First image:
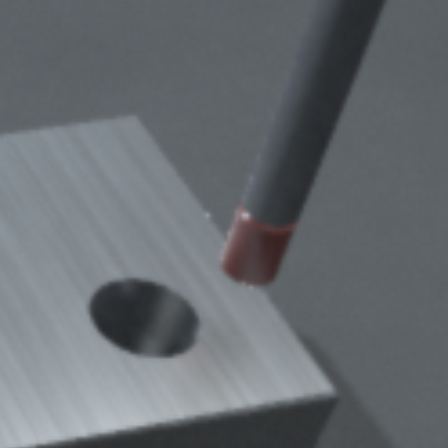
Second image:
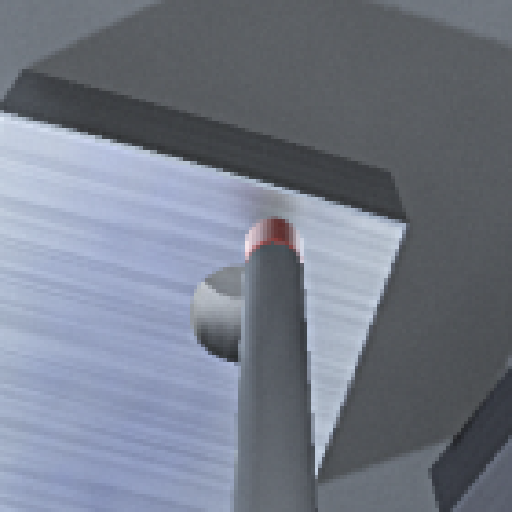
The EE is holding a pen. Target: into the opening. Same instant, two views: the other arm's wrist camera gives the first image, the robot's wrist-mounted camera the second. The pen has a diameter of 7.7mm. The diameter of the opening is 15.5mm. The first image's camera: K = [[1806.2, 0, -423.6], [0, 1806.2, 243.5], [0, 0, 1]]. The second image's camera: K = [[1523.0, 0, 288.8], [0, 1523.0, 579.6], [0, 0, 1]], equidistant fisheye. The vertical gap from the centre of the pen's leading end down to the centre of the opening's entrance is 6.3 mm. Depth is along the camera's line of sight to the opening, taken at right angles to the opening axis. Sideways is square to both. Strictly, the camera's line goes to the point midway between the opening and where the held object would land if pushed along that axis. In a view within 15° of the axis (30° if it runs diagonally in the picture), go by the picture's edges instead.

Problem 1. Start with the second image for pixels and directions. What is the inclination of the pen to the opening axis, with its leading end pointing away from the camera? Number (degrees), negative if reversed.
0
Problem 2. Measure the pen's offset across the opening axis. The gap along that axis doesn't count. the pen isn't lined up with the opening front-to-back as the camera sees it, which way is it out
forward, toward the camera
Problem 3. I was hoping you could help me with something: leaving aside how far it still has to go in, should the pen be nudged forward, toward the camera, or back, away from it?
back
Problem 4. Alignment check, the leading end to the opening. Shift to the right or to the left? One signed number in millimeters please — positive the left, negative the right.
4.8
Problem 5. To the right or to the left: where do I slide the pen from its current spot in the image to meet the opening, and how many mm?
To the left, 4.8 mm
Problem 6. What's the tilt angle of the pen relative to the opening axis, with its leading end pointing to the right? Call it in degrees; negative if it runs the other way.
1
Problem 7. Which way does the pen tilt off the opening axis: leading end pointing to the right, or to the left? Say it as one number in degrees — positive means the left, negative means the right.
-1
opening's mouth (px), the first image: (144, 317)
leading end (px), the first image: (246, 272)
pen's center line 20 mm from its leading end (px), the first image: (288, 162)
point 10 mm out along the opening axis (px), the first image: (162, 266)
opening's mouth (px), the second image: (242, 314)
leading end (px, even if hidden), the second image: (273, 242)
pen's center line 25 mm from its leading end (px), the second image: (273, 304)
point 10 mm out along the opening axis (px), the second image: (243, 340)
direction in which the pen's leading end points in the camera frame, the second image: [-0.01, -0.51, 0.86]
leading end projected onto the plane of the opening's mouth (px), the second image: (272, 228)
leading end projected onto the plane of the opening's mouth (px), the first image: (233, 304)
